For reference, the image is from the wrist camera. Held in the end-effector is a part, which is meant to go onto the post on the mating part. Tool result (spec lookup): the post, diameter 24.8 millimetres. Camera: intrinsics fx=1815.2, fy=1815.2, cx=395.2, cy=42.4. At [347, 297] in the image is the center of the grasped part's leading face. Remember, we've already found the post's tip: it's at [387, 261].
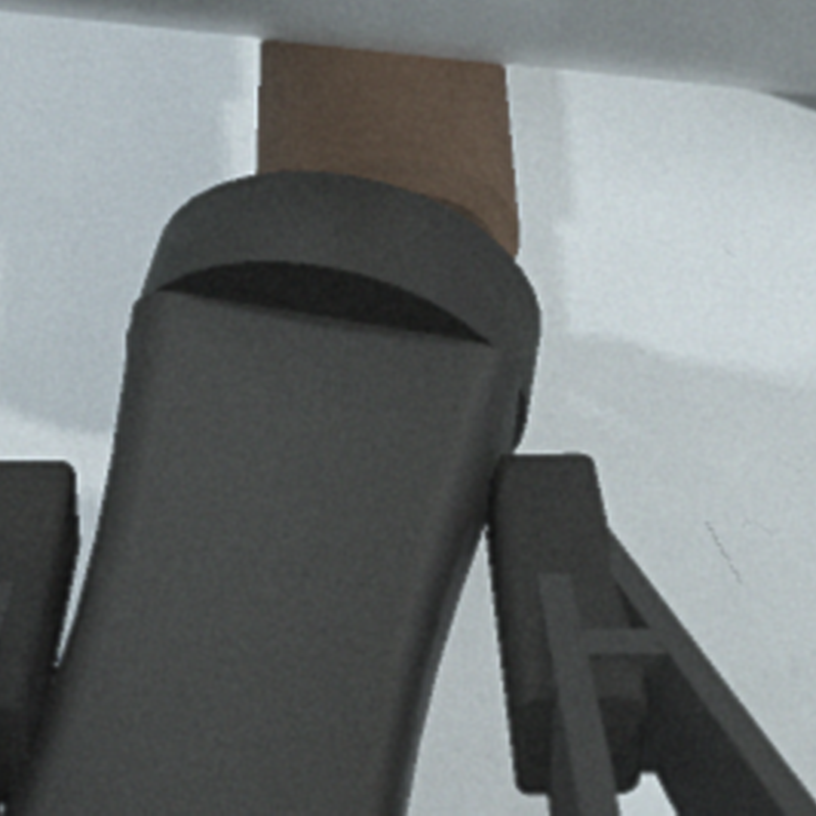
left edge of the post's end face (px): [274, 263]
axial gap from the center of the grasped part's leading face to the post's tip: 10 mm
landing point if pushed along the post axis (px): [346, 202]
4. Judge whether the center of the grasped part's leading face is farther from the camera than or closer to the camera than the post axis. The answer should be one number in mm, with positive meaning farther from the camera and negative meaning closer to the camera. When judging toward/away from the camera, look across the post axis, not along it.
-9
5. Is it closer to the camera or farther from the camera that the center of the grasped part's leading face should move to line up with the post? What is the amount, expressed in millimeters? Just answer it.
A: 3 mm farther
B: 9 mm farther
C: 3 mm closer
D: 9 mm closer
B
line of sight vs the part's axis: 55 degrees
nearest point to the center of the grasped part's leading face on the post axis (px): [389, 355]
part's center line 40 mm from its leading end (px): [230, 759]
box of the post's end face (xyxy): [274, 190, 499, 326]
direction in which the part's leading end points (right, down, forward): [0.18, -0.71, 0.68]
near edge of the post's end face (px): [387, 190]
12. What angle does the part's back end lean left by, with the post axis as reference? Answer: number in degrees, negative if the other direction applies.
12
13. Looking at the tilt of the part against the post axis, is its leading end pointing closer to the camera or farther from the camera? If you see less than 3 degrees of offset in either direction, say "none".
none
